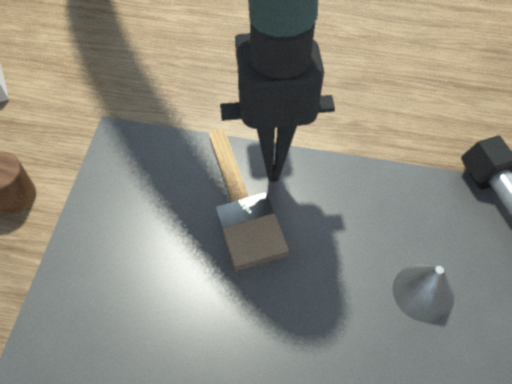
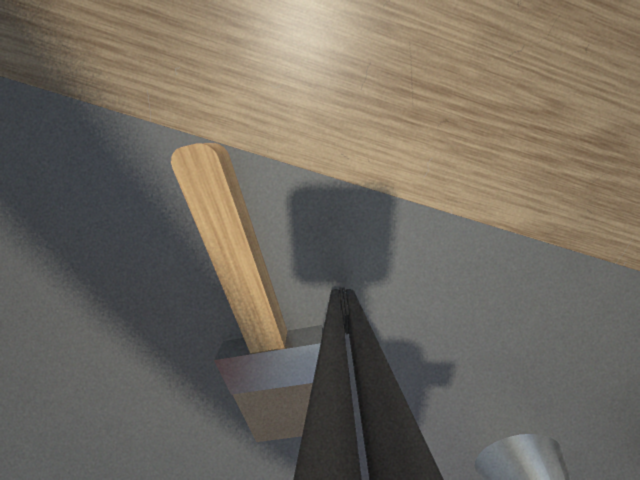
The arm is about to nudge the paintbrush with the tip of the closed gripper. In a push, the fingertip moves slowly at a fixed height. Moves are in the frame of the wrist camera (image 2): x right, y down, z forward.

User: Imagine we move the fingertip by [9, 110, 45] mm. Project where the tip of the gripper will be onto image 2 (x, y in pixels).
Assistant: [350, 445]

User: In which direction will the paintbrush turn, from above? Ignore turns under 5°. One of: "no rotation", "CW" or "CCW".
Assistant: no rotation

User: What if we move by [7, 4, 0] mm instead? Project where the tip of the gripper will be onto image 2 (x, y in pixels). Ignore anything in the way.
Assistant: [357, 305]

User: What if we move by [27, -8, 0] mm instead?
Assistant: [396, 280]
